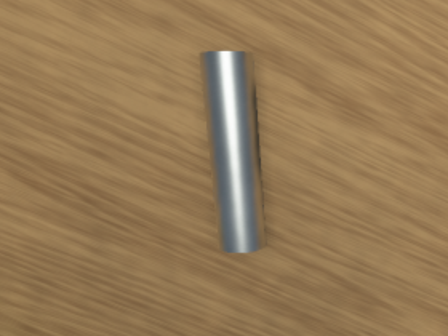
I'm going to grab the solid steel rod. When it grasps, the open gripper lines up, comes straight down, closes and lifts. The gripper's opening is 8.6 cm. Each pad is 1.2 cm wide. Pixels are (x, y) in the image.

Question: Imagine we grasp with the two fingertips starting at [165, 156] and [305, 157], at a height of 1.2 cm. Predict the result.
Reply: It's held firmly, and lifts cleanly.
